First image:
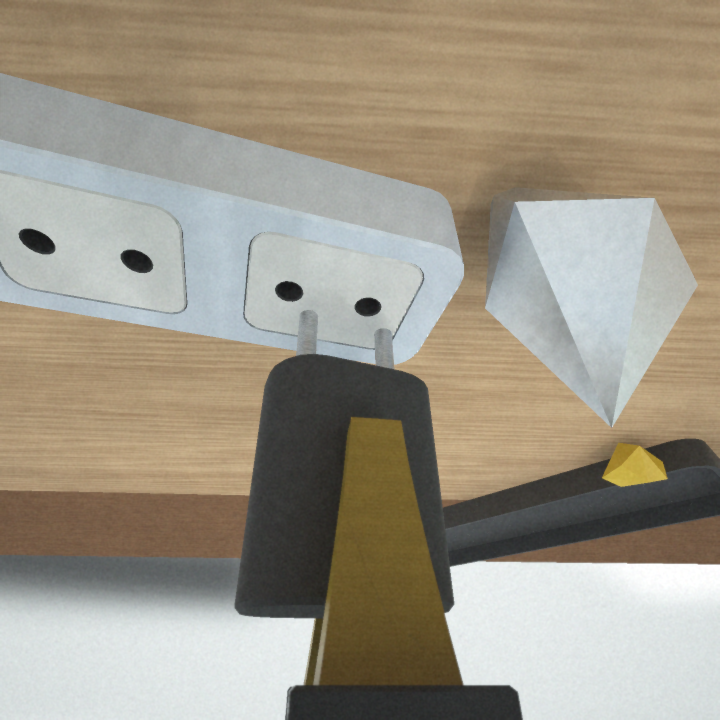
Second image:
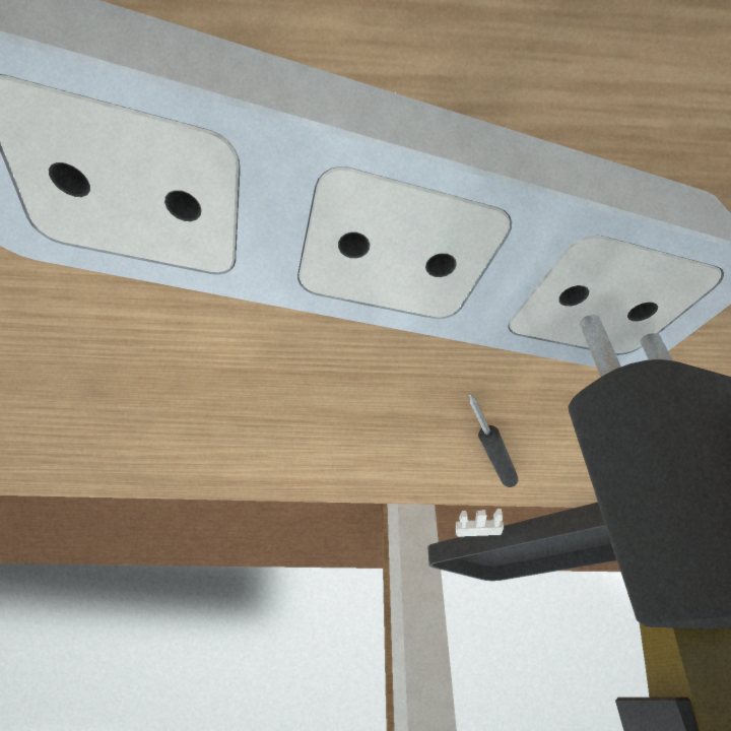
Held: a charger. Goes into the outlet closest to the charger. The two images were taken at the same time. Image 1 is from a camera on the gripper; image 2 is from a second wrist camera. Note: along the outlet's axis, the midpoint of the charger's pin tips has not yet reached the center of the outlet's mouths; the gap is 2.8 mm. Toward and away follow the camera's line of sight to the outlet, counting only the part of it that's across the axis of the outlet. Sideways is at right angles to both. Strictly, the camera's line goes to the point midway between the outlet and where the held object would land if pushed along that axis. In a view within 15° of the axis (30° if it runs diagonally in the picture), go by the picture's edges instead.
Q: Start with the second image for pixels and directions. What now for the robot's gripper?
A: Swing the charger's tail end 2 degrees toward the viewer, pivoting on its tip. Turn it 6 degrees anticlockwise, as seen from its tail end. Shift the charger 6.7 mm toward the viewer. Then push it straight in.
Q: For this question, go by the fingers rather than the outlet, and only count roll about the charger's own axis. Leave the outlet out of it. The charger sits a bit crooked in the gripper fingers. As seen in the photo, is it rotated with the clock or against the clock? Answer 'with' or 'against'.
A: with
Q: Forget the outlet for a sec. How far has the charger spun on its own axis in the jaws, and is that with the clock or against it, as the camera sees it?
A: 13 degrees with the clock
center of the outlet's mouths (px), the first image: [329, 299]
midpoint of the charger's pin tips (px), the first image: [347, 323]
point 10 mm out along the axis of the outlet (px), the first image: [327, 331]
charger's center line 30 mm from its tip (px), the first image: [346, 438]
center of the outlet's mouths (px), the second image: [608, 304]
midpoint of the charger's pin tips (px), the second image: [619, 328]
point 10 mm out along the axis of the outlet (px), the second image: [624, 336]
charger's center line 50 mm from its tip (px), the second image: [723, 552]
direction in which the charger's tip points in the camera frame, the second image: [-0.01, -0.82, 0.58]
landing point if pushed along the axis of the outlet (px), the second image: [615, 320]
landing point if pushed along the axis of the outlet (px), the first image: [347, 315]
